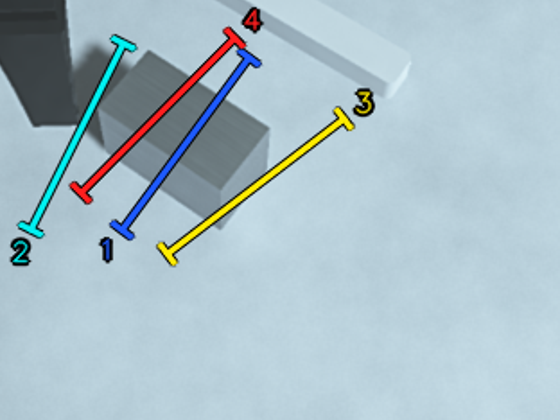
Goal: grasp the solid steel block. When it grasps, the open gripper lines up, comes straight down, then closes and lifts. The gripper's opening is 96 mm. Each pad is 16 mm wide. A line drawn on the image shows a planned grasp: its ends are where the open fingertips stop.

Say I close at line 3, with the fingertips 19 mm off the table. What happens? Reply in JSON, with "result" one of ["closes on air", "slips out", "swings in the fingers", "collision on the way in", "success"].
{"result": "slips out"}
